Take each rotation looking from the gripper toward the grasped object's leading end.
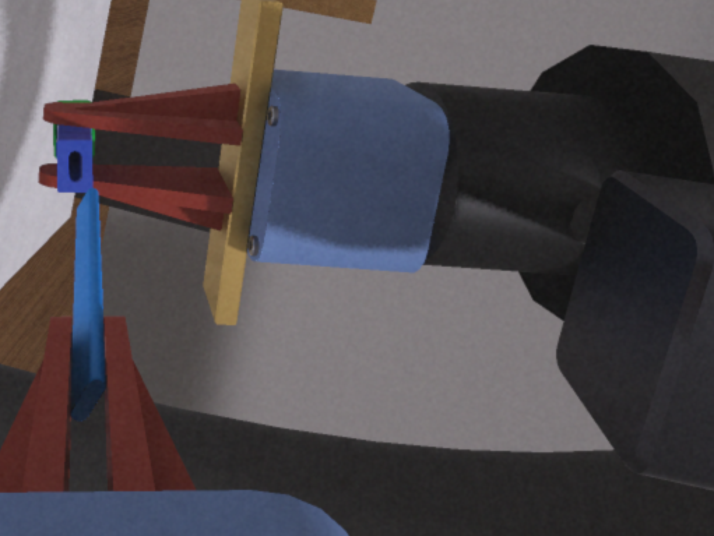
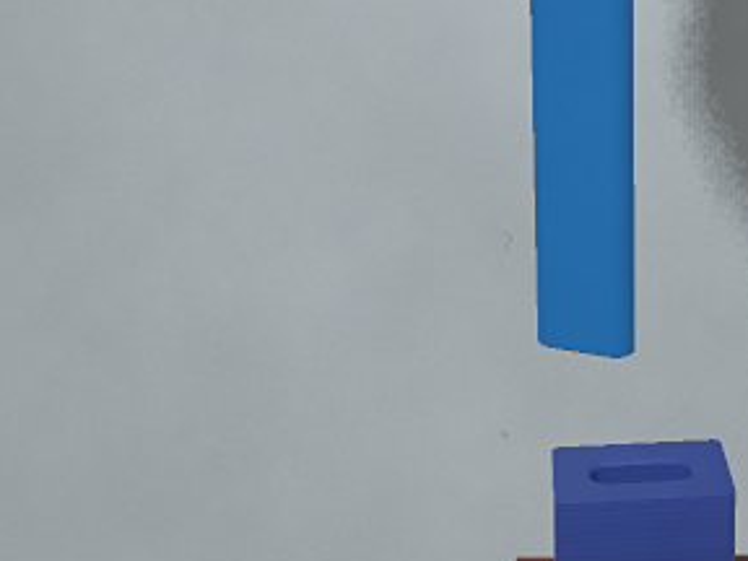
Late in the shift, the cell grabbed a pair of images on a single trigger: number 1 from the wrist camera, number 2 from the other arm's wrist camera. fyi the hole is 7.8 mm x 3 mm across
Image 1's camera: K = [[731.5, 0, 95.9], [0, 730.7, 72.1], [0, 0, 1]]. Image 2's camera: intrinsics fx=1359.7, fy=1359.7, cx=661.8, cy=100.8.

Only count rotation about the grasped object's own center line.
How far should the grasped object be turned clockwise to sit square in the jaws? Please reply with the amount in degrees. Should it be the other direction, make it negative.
-29
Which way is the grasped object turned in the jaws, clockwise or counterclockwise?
Clockwise
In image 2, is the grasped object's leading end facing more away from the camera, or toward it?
Away
